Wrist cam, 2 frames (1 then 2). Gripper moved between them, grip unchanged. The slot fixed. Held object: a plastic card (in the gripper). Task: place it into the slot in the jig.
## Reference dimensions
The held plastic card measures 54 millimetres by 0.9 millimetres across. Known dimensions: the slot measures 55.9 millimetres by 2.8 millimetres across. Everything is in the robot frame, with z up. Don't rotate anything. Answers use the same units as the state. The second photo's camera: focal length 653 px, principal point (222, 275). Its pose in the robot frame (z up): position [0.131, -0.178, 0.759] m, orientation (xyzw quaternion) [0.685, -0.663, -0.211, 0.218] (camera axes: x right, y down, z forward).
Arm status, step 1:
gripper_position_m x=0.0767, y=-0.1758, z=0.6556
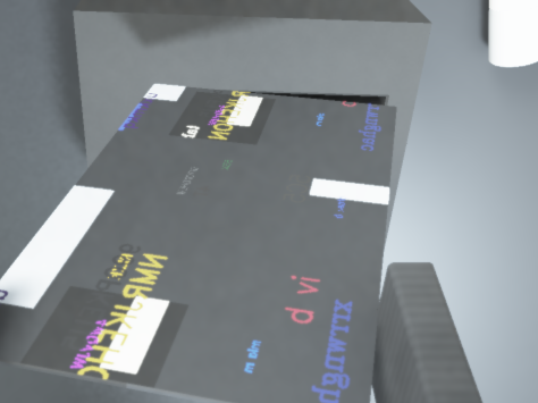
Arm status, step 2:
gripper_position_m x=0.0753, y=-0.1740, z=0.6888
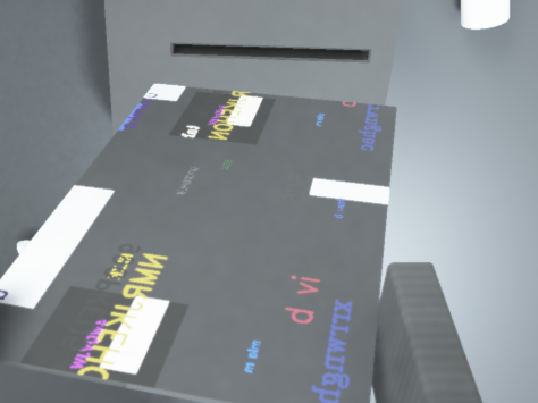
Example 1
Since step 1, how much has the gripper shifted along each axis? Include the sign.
x=-0.0014, y=0.0018, z=0.0332
